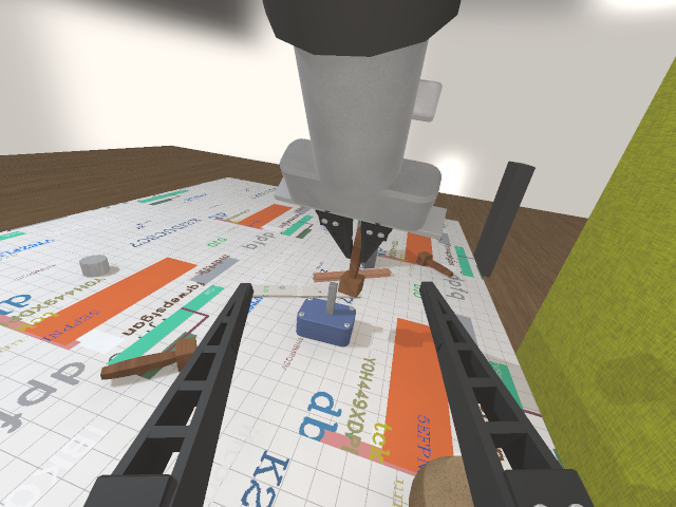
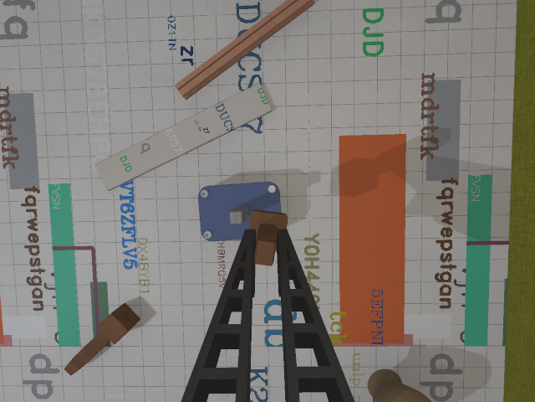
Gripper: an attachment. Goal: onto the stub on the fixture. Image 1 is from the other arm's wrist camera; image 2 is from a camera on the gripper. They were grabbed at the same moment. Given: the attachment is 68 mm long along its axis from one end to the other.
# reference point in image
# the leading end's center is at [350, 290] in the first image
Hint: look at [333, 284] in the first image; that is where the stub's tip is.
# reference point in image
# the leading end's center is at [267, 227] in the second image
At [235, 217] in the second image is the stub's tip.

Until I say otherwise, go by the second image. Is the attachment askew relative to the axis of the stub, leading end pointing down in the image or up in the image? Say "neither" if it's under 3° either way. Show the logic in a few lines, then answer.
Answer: Leading end at [267, 227]
50 mm back along its center line: [266, 243]
If it were straight, that would be at [264, 247]
The difference has a component of 4.0 px up in the image
At about 2.46 px/mm, that's 4.0 / 2.46 = 1.6 mm
Its back end leans asin(1.6 / 50) = 2° that way, so its leading end points down in the image
Final answer: neither

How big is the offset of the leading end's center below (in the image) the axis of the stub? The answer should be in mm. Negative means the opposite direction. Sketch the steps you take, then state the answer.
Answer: Leading end at [267, 227], stub at [235, 217]
Gap along the axis ≈ 1.2 mm
Pushed straight on, it lands at [267, 227]
Its miss has a component of 9.5 px down in the image
Scale that way ≈ 1.68 px/mm
Offset = 9.5 / 1.68 = 5.7 mm
Final answer: 5.7

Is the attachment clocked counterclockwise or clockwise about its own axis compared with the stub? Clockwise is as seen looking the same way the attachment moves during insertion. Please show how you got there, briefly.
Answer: Across its leading end, its midline runs from [251, 225] to [284, 230]
Matched to the stub, that would run from [251, 229] to [284, 226]
So it's rolled about 11° clockwise
Final answer: Clockwise

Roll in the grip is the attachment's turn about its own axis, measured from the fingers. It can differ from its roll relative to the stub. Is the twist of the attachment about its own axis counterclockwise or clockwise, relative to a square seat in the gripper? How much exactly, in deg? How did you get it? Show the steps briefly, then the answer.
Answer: Across its leading end, its midline runs from [251, 225] to [284, 230]
Square in the fingers, that would run from [250, 228] to [284, 227]
So it's rolled about 8° clockwise
Final answer: Clockwise, 8°

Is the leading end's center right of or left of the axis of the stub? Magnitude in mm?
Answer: Right, 19.1 mm

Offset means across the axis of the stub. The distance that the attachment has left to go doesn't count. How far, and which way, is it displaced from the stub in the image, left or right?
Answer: 19.1 mm right

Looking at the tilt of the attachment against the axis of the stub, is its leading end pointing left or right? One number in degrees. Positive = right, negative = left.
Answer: -1
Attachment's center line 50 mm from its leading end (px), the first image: [359, 244]
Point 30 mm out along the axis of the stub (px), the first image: [337, 258]
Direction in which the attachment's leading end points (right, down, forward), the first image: [-0.15, 0.90, 0.40]
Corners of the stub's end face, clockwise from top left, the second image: [229, 212], [240, 211], [241, 223], [230, 224]
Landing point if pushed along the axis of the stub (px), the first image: [350, 291]
